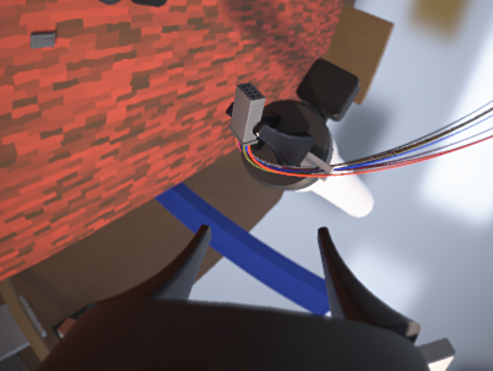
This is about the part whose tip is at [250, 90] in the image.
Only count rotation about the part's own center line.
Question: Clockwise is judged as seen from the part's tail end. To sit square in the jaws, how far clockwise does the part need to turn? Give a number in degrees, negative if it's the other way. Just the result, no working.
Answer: +16.2
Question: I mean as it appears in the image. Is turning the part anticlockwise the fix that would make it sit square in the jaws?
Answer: yes
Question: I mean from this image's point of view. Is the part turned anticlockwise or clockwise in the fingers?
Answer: clockwise
